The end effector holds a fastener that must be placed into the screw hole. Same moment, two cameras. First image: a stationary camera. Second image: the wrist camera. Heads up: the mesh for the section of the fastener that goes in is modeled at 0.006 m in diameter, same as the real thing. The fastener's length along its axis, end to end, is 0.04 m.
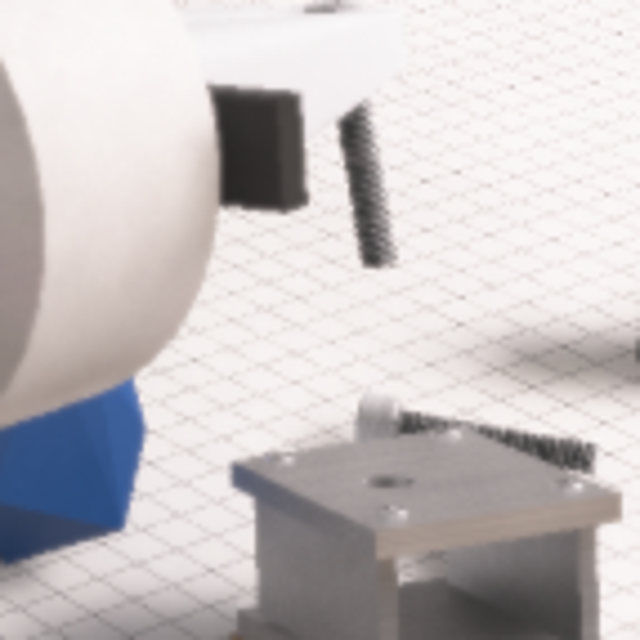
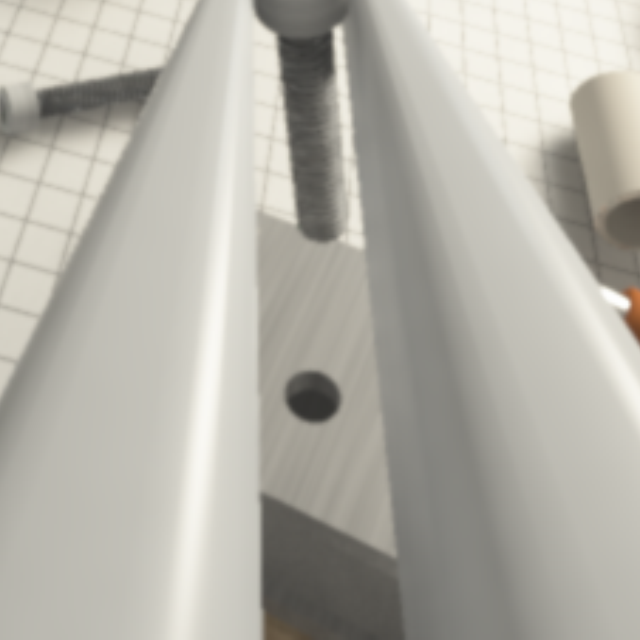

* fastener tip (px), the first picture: (380, 264)
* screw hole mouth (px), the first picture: (388, 482)
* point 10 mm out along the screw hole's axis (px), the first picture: (386, 417)
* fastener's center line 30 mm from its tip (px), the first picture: (345, 66)
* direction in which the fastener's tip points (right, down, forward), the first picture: [0.20, 0.97, 0.15]
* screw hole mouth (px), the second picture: (312, 396)
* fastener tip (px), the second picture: (322, 222)
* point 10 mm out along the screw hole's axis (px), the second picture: (315, 348)
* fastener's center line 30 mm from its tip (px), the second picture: (304, 35)
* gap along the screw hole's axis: 33.3 mm
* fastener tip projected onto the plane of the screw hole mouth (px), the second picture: (311, 397)
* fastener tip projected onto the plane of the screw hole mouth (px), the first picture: (387, 482)
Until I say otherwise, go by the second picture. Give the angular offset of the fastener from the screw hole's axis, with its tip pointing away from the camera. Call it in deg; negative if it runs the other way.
5
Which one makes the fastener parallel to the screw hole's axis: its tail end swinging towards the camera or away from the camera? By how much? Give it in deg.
away, 5 degrees
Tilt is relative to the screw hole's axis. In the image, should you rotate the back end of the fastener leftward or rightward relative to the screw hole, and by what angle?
Rightward, 6°
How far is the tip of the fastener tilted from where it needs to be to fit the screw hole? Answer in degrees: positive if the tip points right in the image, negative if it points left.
+6°
